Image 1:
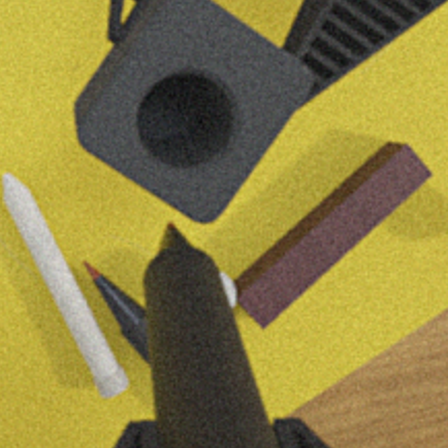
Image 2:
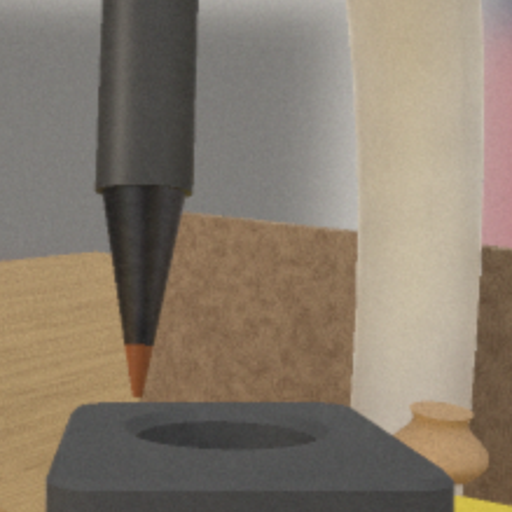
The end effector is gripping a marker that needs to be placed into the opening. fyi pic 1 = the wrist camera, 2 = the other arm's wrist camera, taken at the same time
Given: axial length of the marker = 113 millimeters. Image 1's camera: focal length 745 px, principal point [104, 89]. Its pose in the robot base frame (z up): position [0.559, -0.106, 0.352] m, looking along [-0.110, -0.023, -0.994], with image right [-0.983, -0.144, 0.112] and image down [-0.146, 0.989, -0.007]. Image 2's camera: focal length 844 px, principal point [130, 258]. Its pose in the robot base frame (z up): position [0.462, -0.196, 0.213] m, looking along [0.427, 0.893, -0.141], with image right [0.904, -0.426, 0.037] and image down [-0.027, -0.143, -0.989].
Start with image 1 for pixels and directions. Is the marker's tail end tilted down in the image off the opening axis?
yes
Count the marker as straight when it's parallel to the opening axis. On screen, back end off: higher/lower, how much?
Lower, 3°
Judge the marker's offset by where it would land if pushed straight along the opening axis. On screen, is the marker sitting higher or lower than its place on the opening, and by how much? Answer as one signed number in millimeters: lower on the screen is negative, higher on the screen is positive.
-25.1 mm
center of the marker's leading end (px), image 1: [169, 223]
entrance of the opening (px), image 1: [186, 122]
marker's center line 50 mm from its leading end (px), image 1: [190, 324]
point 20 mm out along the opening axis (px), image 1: [202, 138]
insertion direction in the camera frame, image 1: [-0.06, -0.13, 0.99]
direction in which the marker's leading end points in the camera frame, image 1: [0.01, -0.18, 0.98]
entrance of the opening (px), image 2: [224, 426]
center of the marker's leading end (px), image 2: [137, 396]
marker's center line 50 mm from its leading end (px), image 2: [147, 86]
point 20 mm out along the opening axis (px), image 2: [224, 273]
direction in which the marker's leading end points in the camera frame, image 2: [-0.03, 1.00, -0.08]
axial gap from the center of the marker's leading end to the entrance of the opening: 0.2 mm
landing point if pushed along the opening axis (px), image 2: [137, 397]
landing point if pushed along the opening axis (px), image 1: [169, 223]
